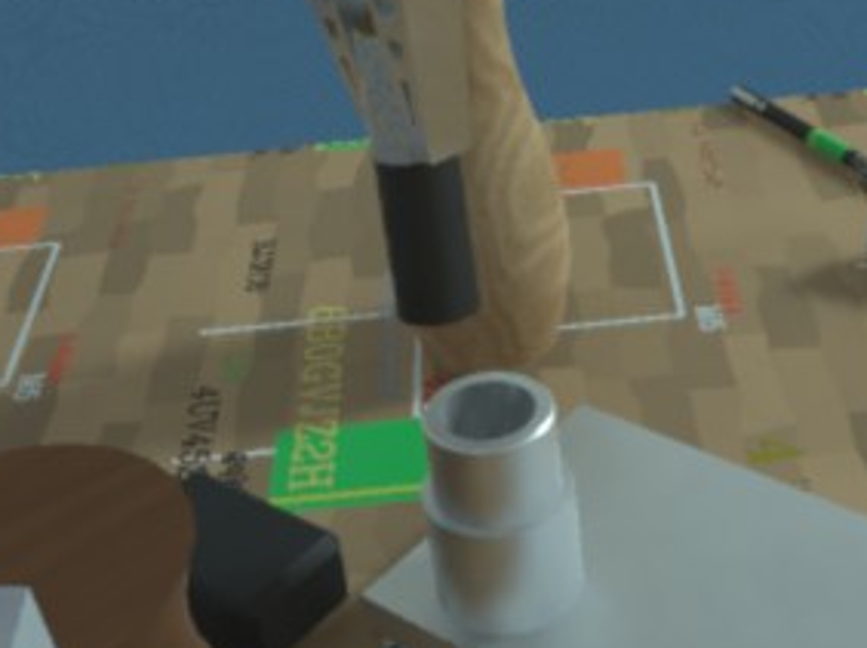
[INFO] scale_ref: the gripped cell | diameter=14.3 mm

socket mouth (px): [487, 409]
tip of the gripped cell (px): [439, 311]
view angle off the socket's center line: 53°
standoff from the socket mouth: 11 mm
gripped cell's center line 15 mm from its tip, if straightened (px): [428, 236]
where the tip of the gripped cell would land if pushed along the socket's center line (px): [447, 365]
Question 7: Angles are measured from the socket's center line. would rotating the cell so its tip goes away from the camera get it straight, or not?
yes
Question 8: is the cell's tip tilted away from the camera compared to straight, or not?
no
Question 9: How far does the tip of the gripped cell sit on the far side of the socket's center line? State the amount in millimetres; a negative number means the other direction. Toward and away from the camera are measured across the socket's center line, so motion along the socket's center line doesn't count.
+15
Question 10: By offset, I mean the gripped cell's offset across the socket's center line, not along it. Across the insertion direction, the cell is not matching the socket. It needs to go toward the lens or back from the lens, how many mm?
Toward the lens, 15 mm.
